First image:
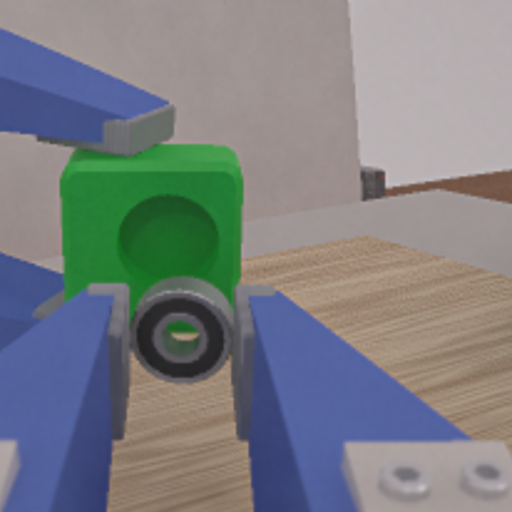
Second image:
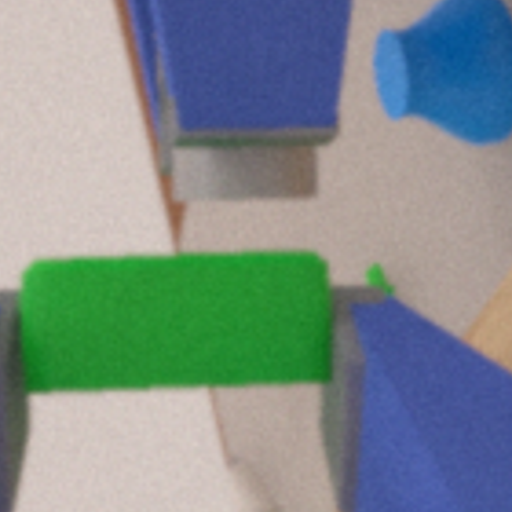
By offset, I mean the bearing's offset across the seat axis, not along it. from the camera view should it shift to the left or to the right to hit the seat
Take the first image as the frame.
to the left

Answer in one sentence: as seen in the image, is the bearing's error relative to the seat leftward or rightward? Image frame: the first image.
Its error is rightward.

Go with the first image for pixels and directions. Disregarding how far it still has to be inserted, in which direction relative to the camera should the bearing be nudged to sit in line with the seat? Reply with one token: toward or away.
toward

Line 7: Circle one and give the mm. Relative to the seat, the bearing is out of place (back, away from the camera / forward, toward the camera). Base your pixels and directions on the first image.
Back, away from the camera, 13 mm

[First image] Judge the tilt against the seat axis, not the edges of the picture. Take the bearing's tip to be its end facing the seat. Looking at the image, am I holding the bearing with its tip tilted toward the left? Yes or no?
No

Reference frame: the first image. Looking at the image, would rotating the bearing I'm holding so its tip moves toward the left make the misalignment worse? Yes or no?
No

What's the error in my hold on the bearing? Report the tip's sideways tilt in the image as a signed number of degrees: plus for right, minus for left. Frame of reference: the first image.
7°
